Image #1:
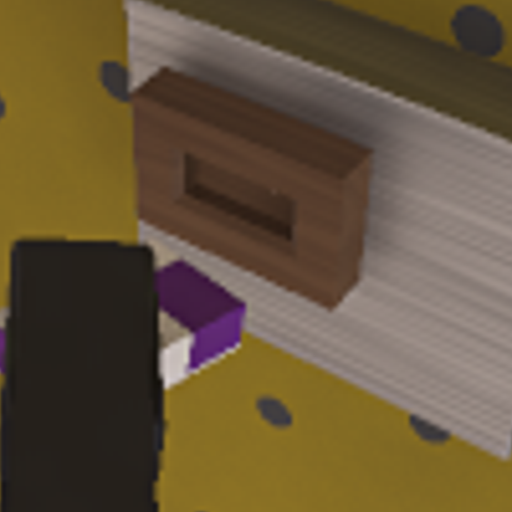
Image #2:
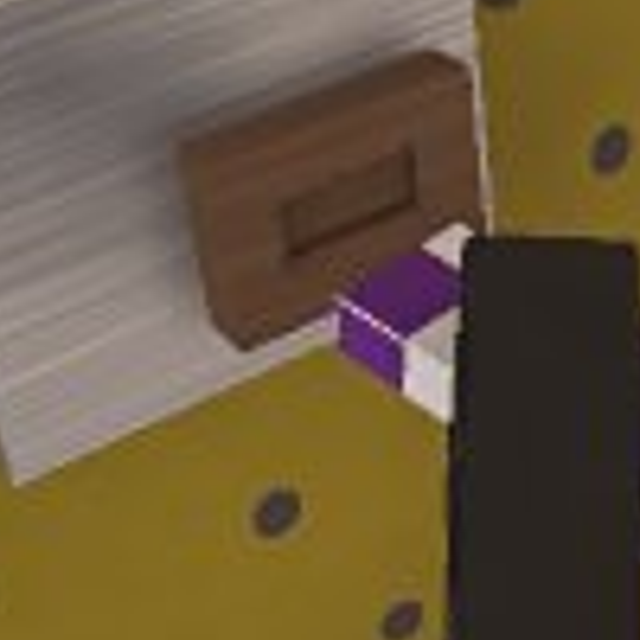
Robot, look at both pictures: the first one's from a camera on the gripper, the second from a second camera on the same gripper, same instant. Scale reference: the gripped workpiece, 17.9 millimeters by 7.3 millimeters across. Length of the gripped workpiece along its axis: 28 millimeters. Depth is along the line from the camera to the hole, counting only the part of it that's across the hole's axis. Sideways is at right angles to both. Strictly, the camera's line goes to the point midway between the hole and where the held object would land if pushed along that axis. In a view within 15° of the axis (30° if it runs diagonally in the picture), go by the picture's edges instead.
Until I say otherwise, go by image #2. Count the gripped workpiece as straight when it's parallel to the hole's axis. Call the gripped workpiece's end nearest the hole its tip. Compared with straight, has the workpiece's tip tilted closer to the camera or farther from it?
Closer to the camera.
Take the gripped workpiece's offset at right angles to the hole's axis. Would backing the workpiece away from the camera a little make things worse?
No
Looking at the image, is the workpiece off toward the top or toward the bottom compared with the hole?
It's off toward the bottom of the image.
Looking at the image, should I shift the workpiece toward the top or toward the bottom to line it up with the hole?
Shift it toward the top of the image.
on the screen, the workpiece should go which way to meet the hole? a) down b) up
b
